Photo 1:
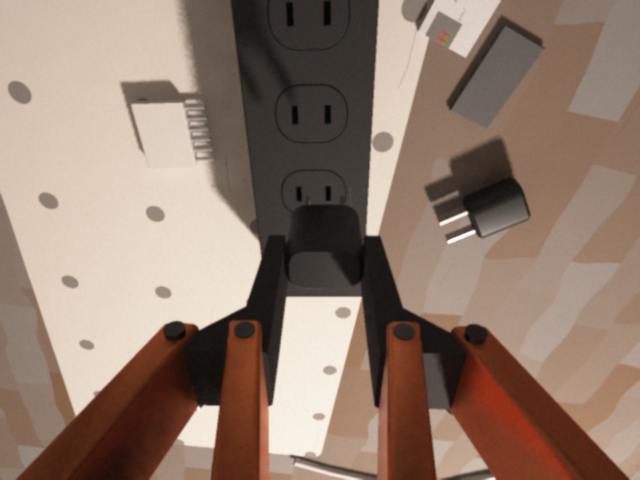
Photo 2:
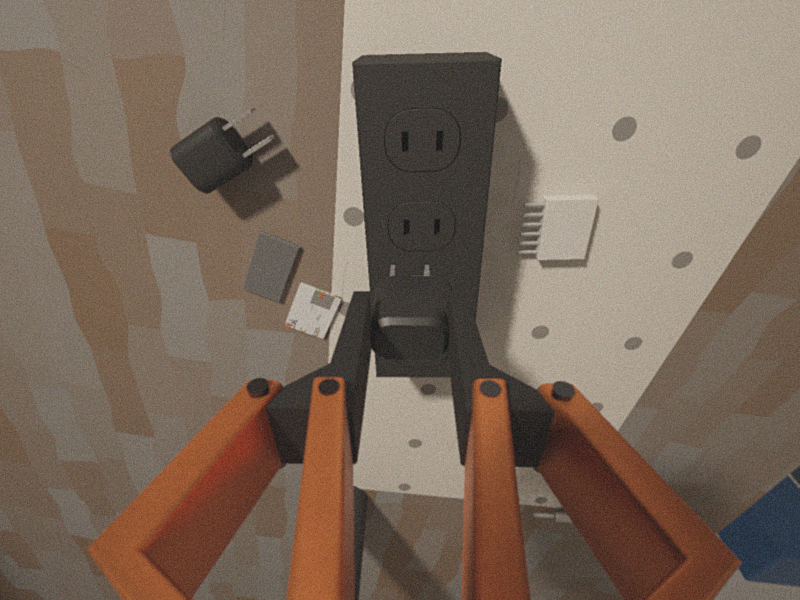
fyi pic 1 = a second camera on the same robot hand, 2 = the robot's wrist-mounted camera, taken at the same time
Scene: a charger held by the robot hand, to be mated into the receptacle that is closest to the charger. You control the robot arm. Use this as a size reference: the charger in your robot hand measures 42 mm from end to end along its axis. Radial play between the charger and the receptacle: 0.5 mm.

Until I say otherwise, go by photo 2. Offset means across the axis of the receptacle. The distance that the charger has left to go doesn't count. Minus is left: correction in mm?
5.1 mm
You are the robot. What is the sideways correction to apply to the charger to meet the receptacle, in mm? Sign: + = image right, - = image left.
+5.1 mm
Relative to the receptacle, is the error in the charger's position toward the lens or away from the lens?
Away from the lens
